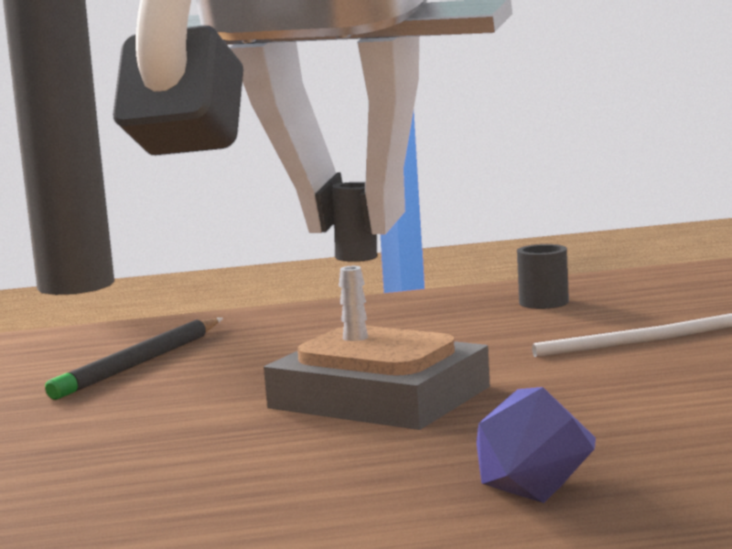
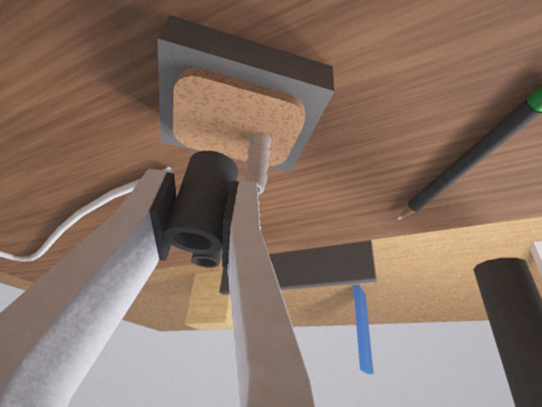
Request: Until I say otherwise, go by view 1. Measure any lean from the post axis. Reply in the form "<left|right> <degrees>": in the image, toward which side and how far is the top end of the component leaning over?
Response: right 2
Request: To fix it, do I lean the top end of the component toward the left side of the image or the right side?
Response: Left side
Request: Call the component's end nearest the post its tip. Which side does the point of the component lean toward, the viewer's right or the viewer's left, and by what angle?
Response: The viewer's left, 2°
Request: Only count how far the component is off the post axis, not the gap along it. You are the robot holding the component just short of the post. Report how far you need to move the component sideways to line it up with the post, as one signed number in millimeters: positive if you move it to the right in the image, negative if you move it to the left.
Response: -2 mm
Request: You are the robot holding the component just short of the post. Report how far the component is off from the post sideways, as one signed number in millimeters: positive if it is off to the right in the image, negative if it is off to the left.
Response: +2 mm
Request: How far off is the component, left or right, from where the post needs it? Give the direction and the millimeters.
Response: 2 mm right
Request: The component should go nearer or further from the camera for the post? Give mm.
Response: Further, 27 mm.
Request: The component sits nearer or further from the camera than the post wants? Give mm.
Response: Nearer, 27 mm.
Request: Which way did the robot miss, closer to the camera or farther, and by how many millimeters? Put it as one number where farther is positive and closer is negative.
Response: -27 mm
